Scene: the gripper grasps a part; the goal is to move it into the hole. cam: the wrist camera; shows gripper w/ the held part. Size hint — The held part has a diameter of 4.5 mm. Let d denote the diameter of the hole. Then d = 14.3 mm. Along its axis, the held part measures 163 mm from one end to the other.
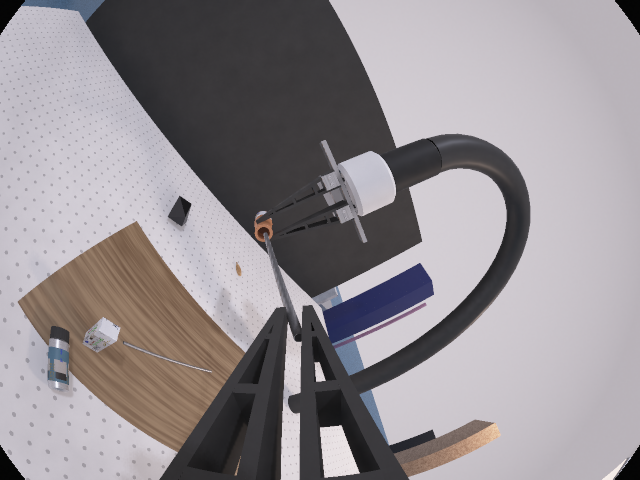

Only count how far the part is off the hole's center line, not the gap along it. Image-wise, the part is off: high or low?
High

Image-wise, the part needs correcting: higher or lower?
Lower

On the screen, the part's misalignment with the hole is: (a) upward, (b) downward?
(a) upward

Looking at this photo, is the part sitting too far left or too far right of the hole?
It's sitting too far right.

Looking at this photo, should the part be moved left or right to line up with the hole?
It should be moved left.

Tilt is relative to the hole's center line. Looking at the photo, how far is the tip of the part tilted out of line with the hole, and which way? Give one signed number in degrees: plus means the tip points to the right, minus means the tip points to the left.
-3°

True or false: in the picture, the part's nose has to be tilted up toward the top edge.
False

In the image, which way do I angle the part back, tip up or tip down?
Tip down

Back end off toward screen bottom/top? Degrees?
Toward screen bottom, 2°
